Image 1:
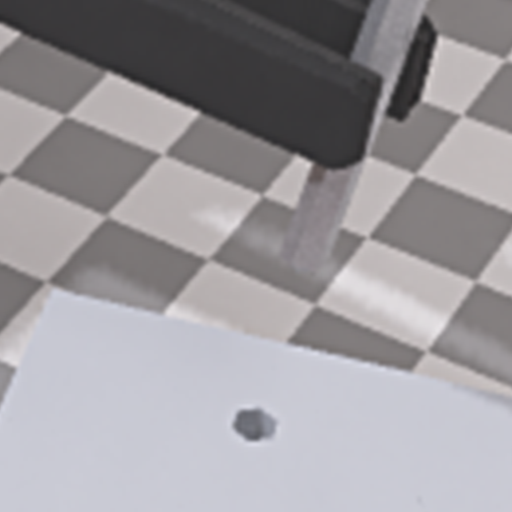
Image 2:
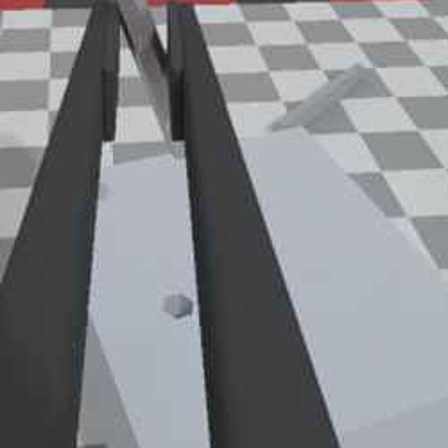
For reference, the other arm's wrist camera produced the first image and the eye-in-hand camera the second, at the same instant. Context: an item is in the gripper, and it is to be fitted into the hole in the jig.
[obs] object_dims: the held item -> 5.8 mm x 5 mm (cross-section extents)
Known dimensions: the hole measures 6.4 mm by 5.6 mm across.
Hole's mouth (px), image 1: (254, 424)
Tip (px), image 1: (301, 262)
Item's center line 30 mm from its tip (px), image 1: (387, 33)
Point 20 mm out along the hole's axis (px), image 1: (272, 313)
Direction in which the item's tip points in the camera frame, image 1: [-0.24, 0.84, 0.49]
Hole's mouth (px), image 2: (178, 305)
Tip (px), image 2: (185, 150)
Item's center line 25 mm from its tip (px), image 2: (139, 30)
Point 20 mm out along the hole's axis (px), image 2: (180, 213)
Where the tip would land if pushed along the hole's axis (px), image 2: (181, 293)
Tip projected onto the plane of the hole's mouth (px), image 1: (271, 438)
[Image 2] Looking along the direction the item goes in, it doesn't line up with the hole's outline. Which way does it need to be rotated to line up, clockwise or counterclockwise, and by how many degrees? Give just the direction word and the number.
counterclockwise 20
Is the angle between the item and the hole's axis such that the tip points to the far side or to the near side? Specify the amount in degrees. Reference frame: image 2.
0°
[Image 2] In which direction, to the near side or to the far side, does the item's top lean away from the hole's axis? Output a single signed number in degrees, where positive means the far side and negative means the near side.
0
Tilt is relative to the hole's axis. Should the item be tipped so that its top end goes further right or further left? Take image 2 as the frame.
right
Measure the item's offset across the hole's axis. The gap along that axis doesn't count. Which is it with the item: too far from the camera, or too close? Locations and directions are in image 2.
Too far from the camera, 3 mm.
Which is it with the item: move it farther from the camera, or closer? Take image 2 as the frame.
Move it closer to the camera, 3 mm.
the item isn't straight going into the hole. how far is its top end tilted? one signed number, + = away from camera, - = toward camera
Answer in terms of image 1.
+18°
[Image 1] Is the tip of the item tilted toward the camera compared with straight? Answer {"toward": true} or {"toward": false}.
{"toward": true}
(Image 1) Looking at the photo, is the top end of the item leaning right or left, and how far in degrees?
Right, 10°
